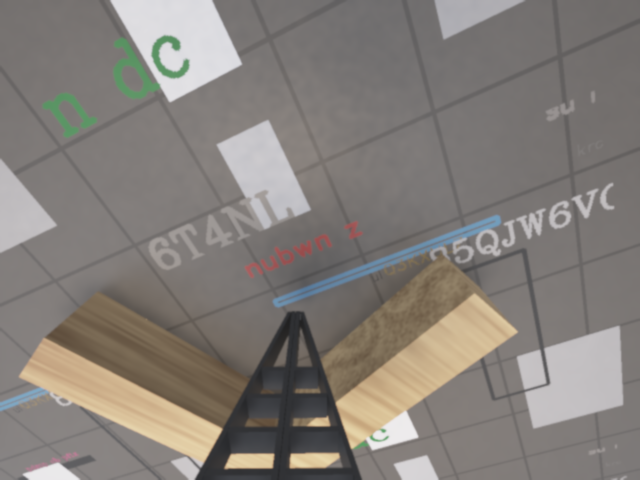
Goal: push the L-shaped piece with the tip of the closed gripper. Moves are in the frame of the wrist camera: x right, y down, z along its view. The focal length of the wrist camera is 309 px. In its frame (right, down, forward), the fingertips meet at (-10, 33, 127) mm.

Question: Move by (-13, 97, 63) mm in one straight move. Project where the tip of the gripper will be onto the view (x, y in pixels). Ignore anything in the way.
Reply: (283, 449)

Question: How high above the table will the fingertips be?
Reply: -5 mm

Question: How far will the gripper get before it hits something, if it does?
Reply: About 39 mm
